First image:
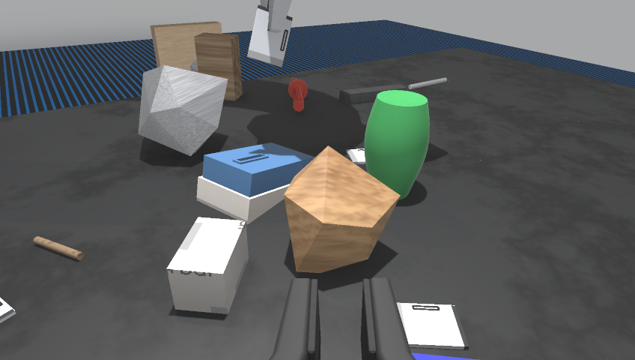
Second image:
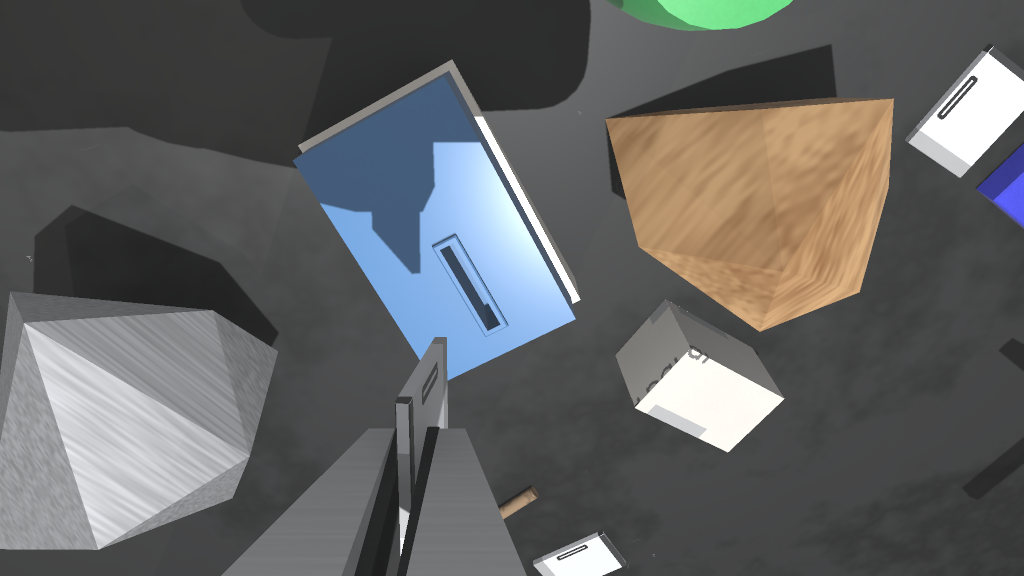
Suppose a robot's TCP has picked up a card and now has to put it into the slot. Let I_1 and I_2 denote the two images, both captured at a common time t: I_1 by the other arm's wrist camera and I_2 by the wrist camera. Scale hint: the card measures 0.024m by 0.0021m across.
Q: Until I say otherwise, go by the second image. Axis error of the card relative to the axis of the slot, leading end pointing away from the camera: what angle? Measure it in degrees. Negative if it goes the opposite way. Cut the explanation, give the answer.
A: +8
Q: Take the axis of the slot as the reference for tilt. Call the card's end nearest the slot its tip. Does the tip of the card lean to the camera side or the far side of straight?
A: It leans to the far side, by 8°.
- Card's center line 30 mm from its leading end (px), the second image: (407, 476)
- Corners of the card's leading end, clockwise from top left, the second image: (435, 336), (446, 336), (448, 461), (437, 461)
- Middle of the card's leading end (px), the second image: (442, 400)
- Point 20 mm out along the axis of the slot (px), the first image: (254, 129)
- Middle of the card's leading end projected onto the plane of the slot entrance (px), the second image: (461, 277)
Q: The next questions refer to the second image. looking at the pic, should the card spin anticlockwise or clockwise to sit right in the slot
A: anticlockwise
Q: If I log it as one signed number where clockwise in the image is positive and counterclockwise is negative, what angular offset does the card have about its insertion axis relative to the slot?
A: 28°
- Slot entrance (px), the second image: (470, 288)
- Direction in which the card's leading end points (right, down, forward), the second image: [0.07, -0.22, 0.97]
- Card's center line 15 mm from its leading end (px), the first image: (269, 38)
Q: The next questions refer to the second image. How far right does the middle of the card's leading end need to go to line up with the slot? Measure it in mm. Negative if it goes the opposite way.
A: +3
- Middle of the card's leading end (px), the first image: (264, 62)
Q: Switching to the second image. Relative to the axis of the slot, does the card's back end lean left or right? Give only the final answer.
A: Left
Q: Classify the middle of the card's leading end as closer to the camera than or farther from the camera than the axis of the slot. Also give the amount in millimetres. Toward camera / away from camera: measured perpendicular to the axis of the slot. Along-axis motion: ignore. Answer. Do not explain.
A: Closer, 3 mm
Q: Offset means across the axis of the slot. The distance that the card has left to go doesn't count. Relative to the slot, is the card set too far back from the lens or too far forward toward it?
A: Too far forward toward the lens, 3 mm.
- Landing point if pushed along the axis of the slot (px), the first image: (254, 156)
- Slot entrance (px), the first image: (251, 157)
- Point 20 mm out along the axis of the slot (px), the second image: (467, 318)
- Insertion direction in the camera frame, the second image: [-0.01, -0.36, 0.93]
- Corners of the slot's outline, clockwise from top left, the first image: (236, 159), (261, 154), (265, 155), (240, 161)
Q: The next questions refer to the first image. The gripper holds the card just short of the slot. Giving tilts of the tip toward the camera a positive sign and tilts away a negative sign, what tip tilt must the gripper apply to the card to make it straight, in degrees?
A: -8°
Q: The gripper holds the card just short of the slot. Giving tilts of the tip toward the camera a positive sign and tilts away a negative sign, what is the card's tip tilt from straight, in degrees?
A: +8°
